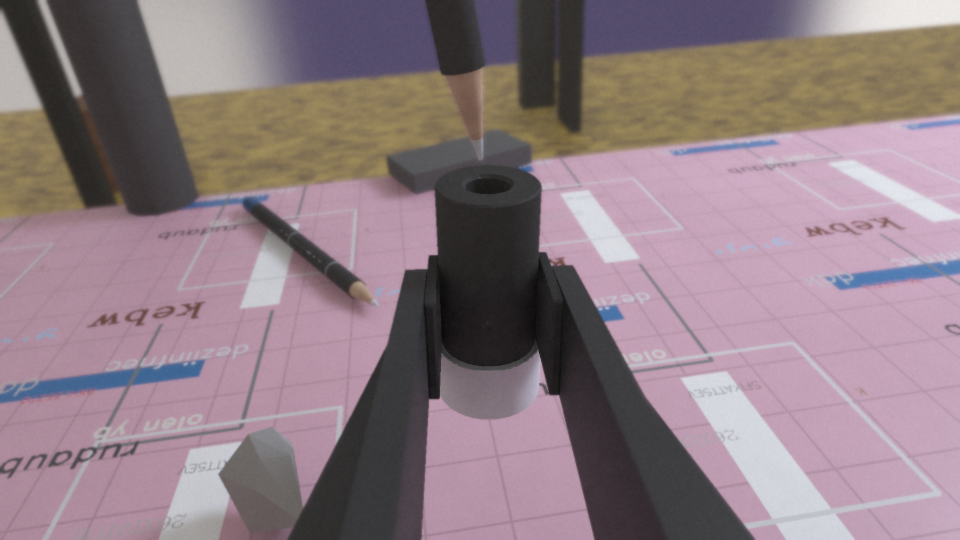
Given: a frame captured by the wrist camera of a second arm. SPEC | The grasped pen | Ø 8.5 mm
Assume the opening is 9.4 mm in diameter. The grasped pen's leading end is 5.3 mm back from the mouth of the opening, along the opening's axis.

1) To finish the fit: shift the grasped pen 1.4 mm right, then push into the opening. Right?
Not yet. Swing the grasped pen's rear end 10° right, pivoting on its leading end. Then make that move, and push it straight in.

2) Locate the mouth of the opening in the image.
(488, 183)

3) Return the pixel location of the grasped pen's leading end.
(480, 159)

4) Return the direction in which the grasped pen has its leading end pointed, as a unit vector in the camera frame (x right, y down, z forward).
[0.18, 0.85, 0.50]

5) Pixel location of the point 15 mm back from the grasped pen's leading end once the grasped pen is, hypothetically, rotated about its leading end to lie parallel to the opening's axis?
(480, 83)

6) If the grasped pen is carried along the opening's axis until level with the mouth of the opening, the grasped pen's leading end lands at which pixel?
(481, 184)
